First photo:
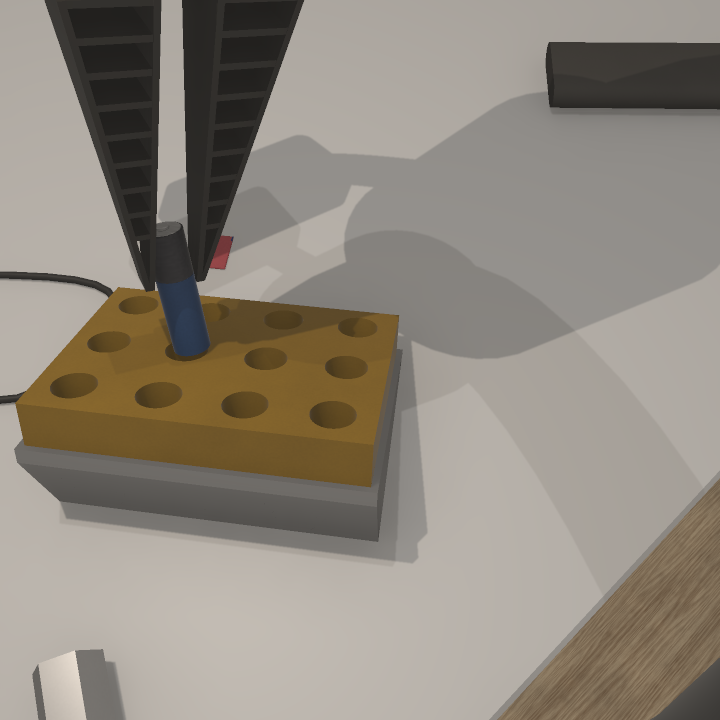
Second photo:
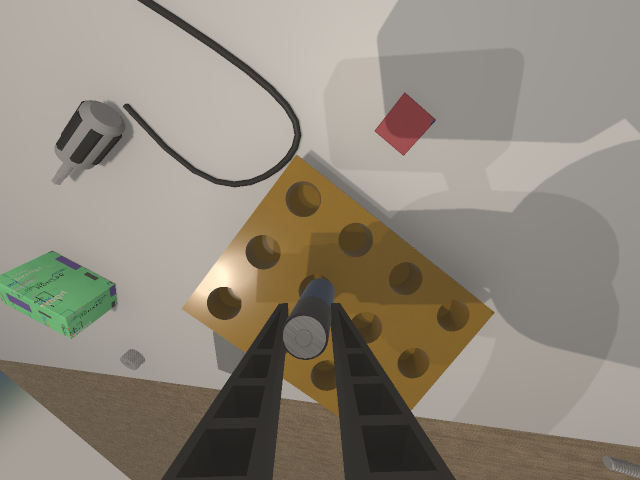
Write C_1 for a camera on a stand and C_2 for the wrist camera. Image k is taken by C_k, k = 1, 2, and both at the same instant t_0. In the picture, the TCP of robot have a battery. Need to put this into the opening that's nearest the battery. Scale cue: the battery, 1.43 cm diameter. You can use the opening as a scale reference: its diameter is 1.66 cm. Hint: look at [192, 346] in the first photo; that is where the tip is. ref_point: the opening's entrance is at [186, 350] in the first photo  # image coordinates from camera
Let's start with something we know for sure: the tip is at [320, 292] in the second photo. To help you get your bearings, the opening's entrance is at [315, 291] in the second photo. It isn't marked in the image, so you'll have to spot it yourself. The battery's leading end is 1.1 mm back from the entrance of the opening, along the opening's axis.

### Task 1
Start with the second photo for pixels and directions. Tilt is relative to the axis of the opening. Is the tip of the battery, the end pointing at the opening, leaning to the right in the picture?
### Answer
Yes
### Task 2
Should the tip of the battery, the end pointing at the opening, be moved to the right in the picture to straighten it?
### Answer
No
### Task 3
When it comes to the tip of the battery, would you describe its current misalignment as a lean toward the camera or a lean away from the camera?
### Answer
Away
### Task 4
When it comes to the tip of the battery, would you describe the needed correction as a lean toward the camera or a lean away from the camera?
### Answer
Toward
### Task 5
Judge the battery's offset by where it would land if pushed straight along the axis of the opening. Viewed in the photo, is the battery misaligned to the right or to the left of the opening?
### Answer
Right
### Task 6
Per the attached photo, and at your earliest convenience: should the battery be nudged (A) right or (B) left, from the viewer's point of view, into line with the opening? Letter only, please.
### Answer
B
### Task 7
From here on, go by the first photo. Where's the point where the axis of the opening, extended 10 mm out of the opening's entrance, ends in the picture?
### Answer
[184, 327]
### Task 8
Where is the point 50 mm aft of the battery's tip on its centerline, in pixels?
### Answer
[162, 228]
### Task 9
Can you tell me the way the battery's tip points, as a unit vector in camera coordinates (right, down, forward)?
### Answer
[0.10, 0.84, 0.54]
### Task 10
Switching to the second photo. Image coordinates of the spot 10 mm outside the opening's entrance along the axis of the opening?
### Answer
[316, 297]
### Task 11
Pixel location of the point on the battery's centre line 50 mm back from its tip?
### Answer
[304, 337]
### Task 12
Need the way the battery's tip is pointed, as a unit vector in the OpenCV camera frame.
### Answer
[0.10, -0.07, 0.99]
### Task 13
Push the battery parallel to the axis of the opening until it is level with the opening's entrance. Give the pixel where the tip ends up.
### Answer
[320, 291]
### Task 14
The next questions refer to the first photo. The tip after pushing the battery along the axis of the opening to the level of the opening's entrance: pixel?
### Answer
[192, 349]
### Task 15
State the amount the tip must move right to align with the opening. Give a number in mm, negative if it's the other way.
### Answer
-2.2
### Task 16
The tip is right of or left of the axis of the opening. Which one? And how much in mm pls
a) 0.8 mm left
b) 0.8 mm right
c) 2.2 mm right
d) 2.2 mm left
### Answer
c
